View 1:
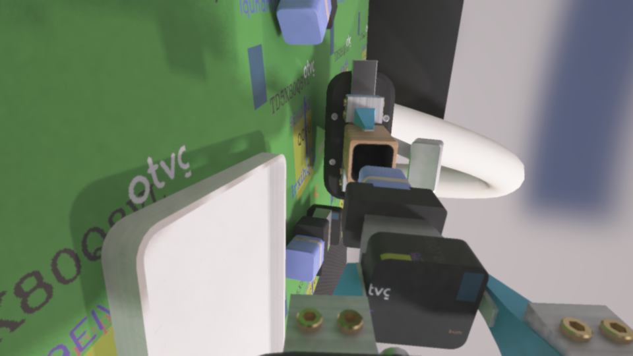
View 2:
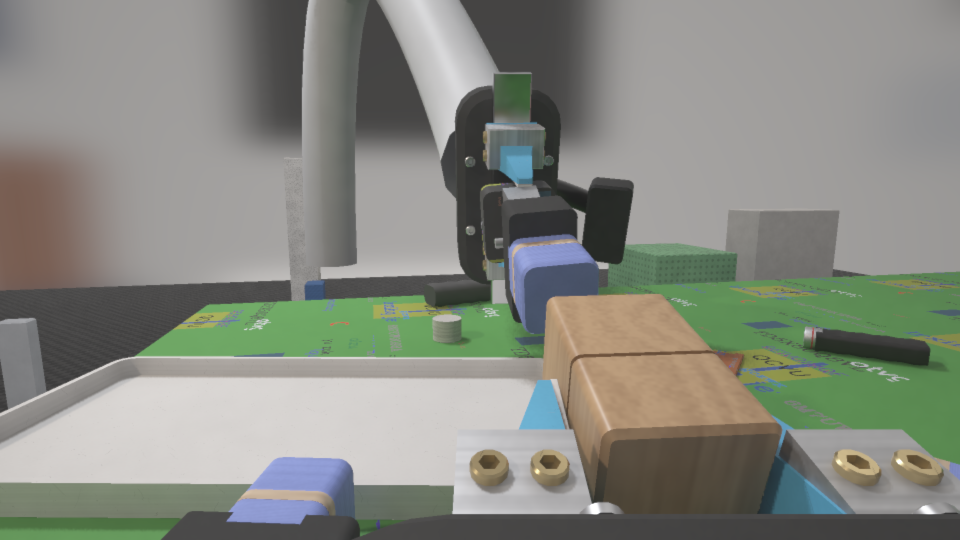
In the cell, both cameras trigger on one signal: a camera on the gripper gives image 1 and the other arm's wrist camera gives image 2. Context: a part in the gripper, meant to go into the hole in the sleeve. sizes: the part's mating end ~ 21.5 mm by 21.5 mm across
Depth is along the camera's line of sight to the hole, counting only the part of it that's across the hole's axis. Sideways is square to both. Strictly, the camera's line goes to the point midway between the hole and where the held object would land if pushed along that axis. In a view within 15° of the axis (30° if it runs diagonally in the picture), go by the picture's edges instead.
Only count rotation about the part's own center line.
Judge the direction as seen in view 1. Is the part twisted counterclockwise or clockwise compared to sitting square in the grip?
Clockwise
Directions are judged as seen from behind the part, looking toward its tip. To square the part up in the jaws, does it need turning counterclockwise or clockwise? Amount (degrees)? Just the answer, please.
4 deg counterclockwise
